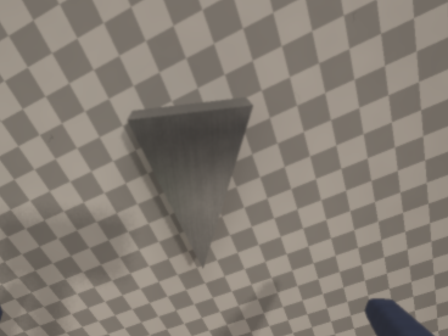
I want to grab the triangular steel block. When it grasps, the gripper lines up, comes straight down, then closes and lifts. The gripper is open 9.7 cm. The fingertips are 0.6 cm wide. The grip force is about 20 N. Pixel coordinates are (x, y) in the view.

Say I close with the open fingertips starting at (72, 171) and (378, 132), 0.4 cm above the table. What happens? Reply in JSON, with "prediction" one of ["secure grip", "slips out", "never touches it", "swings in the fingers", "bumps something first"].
{"prediction": "secure grip"}
